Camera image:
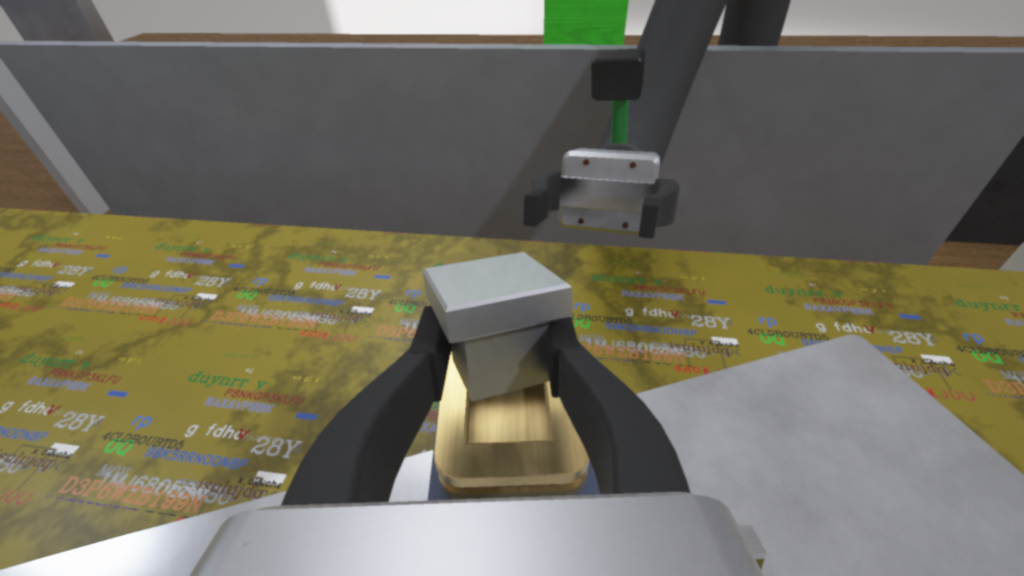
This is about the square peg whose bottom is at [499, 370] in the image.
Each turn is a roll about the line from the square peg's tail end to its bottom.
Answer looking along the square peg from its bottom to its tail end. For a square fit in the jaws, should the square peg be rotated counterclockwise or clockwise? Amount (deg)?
19 deg counterclockwise
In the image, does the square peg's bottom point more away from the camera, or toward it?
Away
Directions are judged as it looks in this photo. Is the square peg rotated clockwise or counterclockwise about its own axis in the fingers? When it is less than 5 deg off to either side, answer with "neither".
Counterclockwise
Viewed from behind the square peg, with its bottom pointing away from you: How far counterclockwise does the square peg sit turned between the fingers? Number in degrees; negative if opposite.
19
